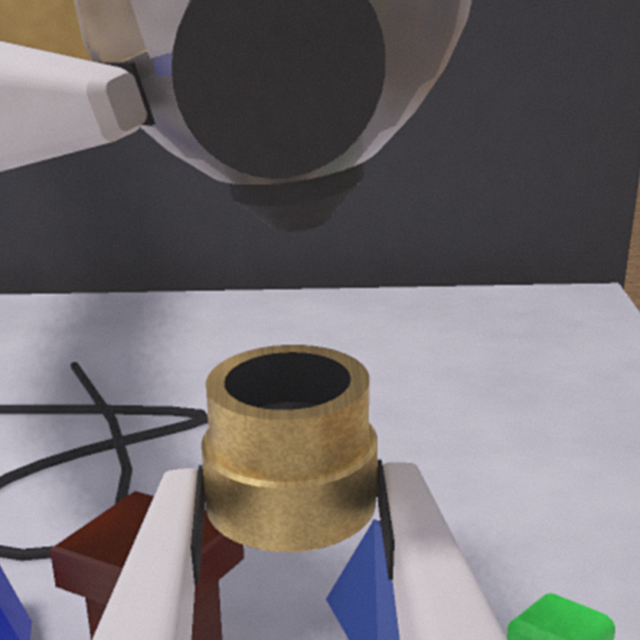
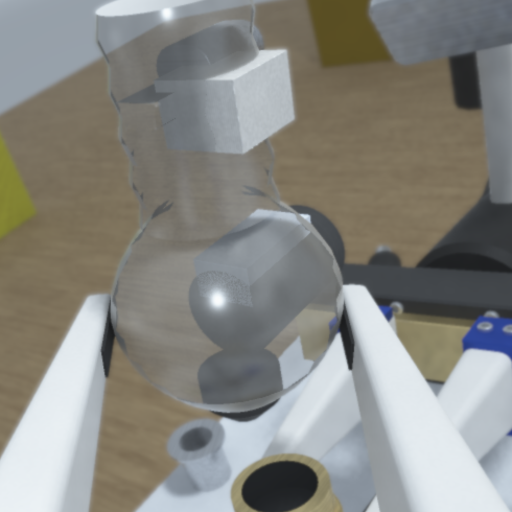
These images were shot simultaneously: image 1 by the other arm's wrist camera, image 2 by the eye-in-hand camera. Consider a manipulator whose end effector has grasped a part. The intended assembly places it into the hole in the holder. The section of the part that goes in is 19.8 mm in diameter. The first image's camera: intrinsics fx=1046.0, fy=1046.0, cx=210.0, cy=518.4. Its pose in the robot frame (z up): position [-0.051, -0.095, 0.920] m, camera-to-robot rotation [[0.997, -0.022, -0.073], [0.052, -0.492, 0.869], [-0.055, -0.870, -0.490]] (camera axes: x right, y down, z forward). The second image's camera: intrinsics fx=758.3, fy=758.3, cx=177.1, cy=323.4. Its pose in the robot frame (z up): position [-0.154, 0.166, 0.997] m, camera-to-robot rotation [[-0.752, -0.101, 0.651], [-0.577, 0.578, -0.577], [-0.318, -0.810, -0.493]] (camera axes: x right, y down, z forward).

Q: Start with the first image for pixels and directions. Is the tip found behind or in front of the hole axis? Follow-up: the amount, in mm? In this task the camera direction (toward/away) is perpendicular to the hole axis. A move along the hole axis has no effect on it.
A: behind, 1.9 mm
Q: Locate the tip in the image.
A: [300, 220]
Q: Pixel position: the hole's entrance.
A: [287, 379]
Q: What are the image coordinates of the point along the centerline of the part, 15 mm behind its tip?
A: [288, 115]
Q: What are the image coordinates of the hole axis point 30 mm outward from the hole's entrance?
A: [281, 191]
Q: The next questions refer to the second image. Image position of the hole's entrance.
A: [279, 486]
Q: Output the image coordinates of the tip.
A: [245, 410]
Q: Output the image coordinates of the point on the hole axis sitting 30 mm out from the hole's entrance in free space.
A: [254, 391]
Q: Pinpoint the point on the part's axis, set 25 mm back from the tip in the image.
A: [230, 325]
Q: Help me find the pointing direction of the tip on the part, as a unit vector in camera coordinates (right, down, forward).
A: [0.19, 0.84, 0.51]
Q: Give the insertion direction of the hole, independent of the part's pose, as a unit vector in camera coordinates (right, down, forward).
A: [0.26, 0.86, 0.45]
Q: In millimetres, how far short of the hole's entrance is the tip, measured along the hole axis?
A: 25.0 mm
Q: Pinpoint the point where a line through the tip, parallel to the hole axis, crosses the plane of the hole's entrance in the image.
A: [267, 488]
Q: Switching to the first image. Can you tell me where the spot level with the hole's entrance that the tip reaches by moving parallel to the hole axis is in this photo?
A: [303, 373]
